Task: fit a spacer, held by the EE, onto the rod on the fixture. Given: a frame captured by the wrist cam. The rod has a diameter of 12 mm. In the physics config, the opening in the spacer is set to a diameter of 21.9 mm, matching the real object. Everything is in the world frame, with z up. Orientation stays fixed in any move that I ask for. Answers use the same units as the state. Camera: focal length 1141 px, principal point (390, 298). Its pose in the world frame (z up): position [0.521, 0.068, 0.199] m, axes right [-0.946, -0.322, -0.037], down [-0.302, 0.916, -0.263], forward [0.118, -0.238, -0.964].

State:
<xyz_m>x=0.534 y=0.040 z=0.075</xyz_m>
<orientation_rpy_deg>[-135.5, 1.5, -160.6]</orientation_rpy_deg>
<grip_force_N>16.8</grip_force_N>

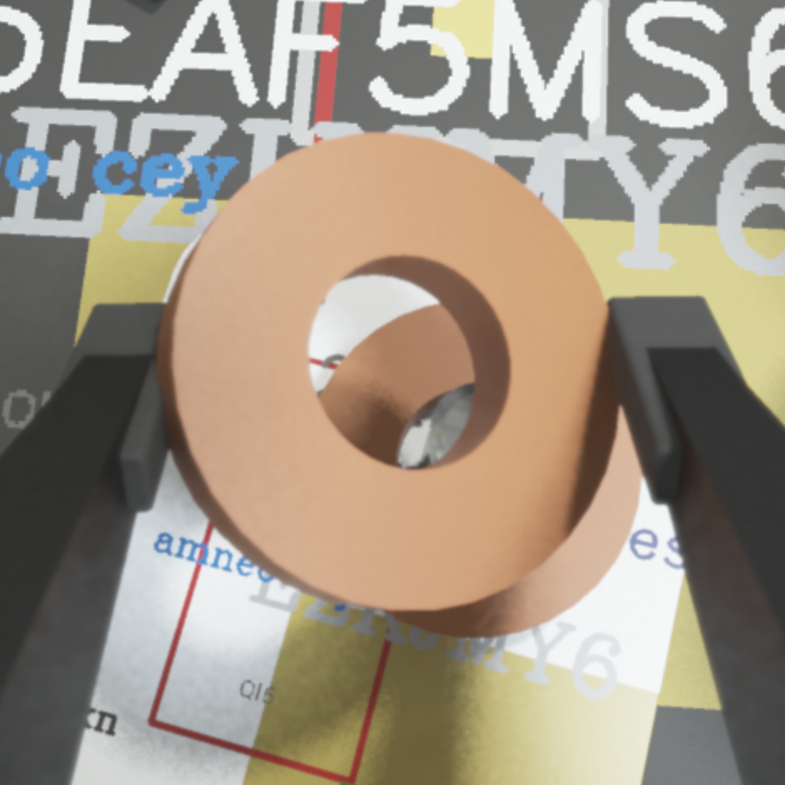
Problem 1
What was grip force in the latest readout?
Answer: 16.8 N
